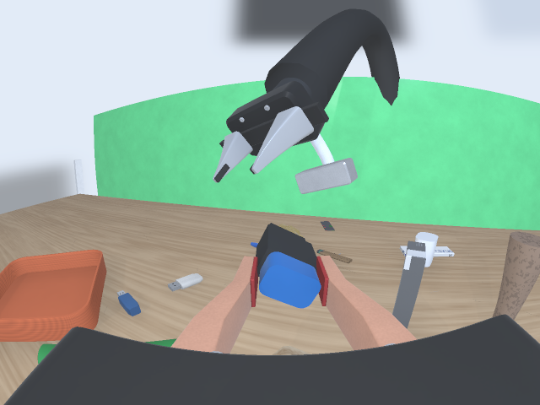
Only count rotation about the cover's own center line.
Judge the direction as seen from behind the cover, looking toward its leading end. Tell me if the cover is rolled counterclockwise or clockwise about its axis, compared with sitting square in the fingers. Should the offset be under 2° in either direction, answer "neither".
Clockwise
